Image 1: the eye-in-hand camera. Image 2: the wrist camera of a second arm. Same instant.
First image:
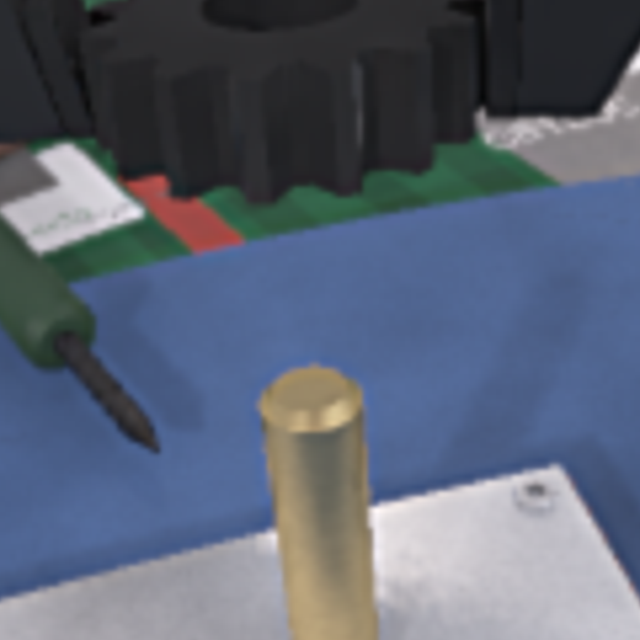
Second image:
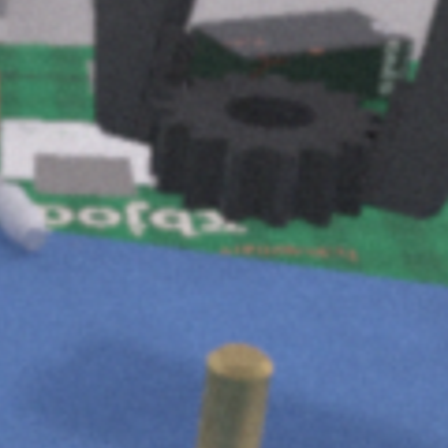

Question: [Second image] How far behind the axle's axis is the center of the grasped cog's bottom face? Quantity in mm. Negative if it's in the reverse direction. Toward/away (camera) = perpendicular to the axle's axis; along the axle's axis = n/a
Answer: -1.1
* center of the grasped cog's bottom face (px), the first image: (290, 114)
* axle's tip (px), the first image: (310, 388)
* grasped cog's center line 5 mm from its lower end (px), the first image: (285, 56)
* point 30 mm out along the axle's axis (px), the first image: (281, 80)
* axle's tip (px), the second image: (240, 354)
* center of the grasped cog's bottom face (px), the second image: (260, 182)
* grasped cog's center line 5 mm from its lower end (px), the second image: (265, 146)
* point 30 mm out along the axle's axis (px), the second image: (269, 154)
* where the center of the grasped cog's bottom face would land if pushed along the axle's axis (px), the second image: (235, 357)
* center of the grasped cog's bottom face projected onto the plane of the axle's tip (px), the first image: (313, 380)
